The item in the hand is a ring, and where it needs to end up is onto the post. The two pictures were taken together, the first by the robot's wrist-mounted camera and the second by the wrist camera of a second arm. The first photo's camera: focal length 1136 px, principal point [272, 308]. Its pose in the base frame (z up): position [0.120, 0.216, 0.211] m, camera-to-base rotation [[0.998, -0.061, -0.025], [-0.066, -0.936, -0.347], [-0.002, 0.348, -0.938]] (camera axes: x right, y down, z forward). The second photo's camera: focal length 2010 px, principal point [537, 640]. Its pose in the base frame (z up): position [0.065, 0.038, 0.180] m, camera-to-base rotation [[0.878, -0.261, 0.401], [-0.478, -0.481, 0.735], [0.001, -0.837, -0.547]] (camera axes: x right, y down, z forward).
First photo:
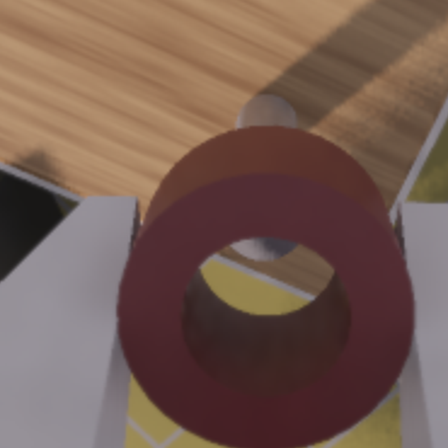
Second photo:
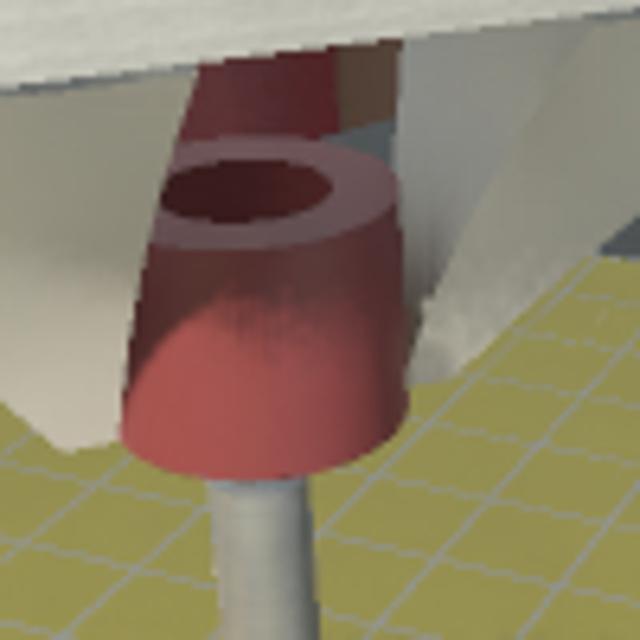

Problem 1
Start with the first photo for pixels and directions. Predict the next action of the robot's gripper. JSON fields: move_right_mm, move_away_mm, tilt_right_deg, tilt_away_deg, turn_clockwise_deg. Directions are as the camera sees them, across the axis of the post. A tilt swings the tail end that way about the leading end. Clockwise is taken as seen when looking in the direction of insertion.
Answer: {"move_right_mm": -0.5, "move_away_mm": -1.2, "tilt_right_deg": 0, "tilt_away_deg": 0, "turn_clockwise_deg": 0}
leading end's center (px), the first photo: [267, 248]
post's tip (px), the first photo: [263, 220]
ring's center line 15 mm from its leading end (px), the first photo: [266, 300]
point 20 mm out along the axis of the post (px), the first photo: [261, 283]
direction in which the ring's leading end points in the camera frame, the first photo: [0.00, -0.35, 0.94]
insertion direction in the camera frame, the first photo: [0.00, -0.35, 0.94]
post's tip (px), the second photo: [257, 471]
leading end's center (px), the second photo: [261, 412]
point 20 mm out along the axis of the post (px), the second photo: [239, 253]
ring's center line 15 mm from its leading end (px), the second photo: [247, 244]
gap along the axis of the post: 6.1 mm
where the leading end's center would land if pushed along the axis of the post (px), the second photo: [266, 476]
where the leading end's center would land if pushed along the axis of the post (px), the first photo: [268, 231]
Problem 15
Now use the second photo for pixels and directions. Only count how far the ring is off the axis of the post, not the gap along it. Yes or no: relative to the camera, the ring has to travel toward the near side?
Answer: No
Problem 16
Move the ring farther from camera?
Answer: Yes
